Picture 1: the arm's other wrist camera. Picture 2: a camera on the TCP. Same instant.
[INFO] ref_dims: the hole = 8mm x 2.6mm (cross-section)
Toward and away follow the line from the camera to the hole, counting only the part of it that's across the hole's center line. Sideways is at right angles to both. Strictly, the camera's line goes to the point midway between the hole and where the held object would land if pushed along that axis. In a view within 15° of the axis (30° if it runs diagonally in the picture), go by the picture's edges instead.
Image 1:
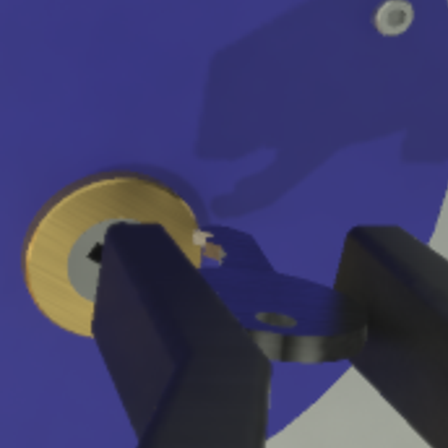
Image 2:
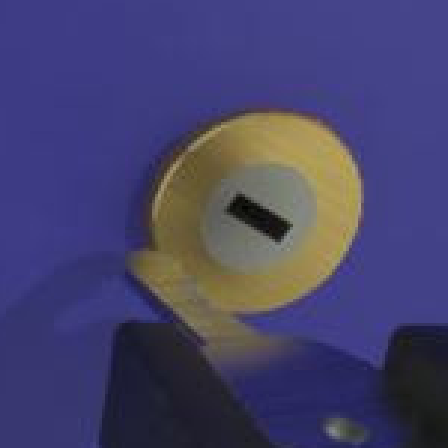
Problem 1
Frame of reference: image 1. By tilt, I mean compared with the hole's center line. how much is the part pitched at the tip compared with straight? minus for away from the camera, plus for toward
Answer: -14°
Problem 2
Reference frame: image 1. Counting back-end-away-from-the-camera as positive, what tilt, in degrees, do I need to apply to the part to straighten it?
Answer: 14 degrees
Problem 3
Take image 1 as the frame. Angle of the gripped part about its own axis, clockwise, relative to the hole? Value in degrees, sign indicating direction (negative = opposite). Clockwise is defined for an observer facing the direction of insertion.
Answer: -28
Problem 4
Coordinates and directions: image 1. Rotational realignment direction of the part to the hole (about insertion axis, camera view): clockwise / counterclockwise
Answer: clockwise
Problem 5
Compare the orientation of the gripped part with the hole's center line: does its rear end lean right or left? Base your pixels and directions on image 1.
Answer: left
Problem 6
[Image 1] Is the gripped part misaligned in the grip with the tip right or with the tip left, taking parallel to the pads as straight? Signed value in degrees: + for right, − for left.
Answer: +14
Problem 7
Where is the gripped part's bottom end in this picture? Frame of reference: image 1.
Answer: [217, 232]
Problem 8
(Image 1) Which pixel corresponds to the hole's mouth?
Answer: [115, 262]
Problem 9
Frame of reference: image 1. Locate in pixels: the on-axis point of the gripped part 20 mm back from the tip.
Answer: [245, 281]
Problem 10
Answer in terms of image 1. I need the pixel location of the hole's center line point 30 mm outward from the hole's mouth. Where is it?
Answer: [195, 381]
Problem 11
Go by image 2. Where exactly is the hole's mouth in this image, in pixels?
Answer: [258, 217]
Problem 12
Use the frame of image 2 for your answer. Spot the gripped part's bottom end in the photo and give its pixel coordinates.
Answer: [139, 257]
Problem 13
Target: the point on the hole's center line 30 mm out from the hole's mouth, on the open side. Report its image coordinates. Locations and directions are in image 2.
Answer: [387, 327]
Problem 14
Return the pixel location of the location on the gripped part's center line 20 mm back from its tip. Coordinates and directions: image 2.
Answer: [240, 350]
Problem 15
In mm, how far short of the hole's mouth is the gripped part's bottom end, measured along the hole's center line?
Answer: 1 mm
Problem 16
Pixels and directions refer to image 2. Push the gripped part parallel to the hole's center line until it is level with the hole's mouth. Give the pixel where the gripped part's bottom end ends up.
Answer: [137, 256]
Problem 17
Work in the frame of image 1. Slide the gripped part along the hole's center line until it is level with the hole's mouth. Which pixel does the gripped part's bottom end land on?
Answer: [216, 230]
